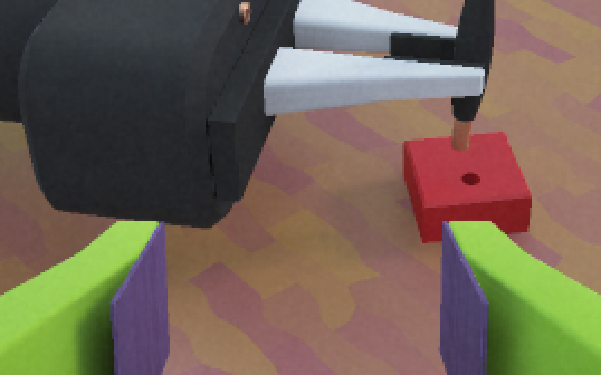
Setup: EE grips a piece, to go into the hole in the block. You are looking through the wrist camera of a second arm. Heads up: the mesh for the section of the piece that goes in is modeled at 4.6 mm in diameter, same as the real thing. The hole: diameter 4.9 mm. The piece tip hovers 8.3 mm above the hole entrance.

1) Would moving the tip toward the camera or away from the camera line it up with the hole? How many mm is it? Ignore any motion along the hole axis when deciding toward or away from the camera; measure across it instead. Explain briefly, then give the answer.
Tip at [459, 146], hole at [470, 179]
Gap along the axis ≈ 8.3 mm
Pushed straight in, it lands at [458, 173]
Its miss has a component of 5.2 px away from the camera
Scale that way ≈ 2.38 px/mm
Offset = 5.2 / 2.38 = 2.2 mm
Final answer: toward, 2.2 mm

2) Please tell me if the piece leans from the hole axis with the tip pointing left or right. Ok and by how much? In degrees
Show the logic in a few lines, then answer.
Tip at [459, 146]
30 mm back along its center line: [474, 40]
If it were straight, that would be at [465, 43]
The difference has a component of 9.5 px right
At about 4.23 px/mm, that's 9.5 / 4.23 = 2.2 mm
Its top leans asin(2.2 / 30) = 4° that way, so its tip points left
Final answer: left, 4 degrees

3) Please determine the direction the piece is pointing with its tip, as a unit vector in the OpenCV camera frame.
[-0.08, 0.85, 0.53]

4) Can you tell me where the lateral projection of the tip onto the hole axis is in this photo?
[472, 152]
